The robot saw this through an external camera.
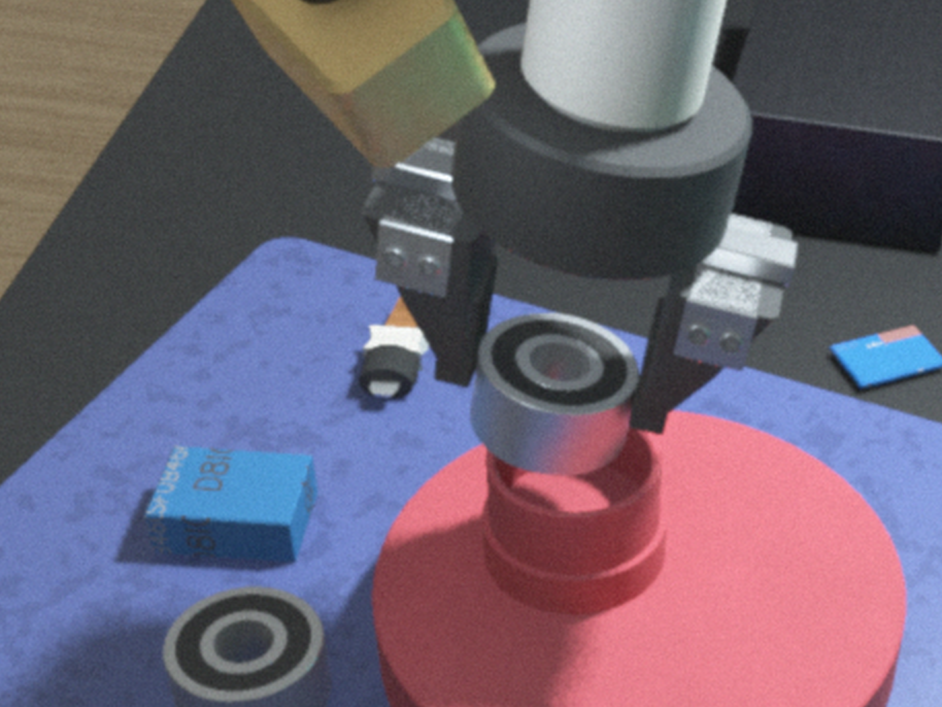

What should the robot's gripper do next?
Tilt the held bearing's top 9° left, pivoting on its lower end. Shift the held bearing 6.7 mm right. Then slide it straight in.
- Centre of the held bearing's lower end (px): (548, 422)
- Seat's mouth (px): (574, 456)
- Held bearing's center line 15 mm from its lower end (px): (556, 378)
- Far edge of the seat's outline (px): (572, 406)
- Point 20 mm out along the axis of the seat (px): (573, 399)
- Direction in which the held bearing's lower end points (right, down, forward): [-0.23, 0.71, 0.67]
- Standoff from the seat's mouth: 11.7 mm
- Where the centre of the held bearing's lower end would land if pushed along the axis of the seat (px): (549, 455)
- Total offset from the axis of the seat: 6.7 mm
